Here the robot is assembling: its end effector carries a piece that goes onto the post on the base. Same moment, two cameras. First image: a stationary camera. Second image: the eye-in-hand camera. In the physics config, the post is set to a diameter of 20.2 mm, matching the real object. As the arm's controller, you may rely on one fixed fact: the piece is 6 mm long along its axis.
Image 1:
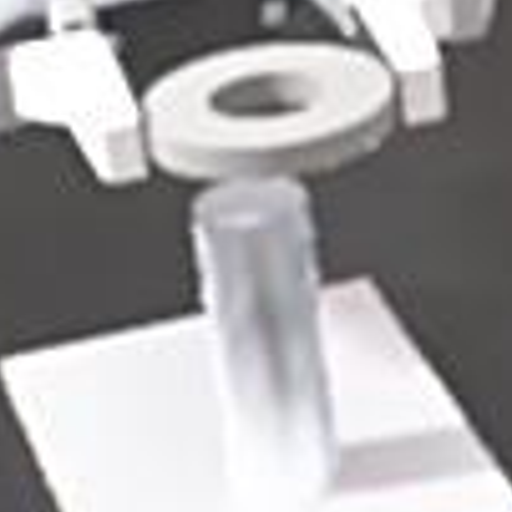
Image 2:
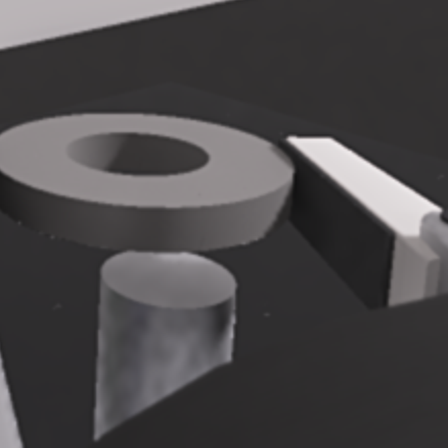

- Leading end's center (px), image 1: [270, 128]
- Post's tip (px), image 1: [249, 200]
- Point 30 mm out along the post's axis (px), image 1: [227, 44]
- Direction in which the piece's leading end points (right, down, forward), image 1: [0.14, 0.86, 0.49]
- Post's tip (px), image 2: [167, 276]
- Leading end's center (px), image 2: [135, 192]
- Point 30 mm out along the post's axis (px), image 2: [177, 87]
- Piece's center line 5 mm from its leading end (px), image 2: [136, 160]
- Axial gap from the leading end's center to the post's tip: 13.3 mm
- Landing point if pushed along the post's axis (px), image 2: [131, 274]
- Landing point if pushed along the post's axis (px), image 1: [279, 196]

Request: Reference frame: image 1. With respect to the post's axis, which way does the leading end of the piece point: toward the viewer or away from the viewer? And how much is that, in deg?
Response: 0°

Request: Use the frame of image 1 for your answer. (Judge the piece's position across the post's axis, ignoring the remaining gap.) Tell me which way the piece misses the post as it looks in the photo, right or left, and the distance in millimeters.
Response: Right, 5.5 millimeters

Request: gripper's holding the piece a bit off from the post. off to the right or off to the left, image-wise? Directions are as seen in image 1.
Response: to the right
